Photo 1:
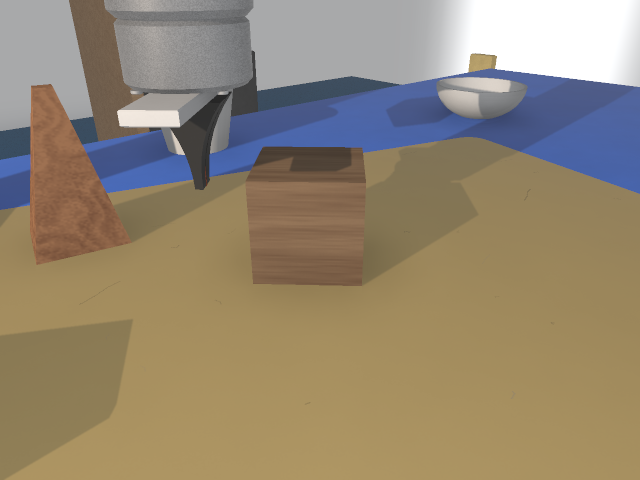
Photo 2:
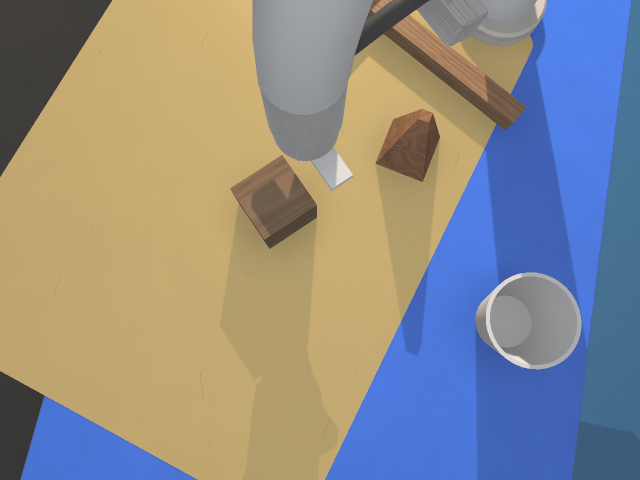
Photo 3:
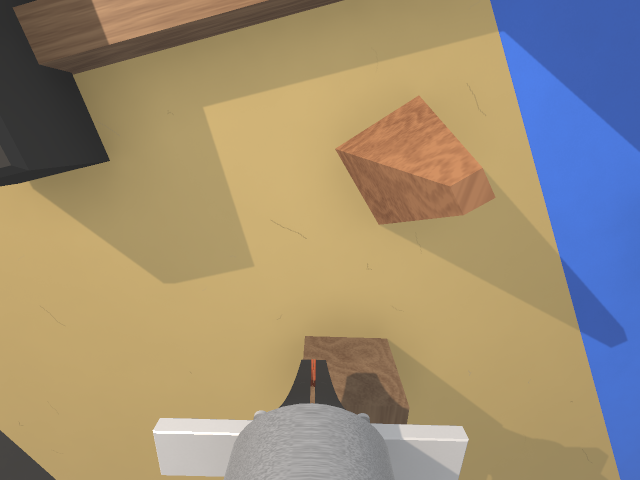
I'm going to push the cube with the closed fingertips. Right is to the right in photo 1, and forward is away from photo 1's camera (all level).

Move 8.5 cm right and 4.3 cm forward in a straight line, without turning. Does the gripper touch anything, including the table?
Yes
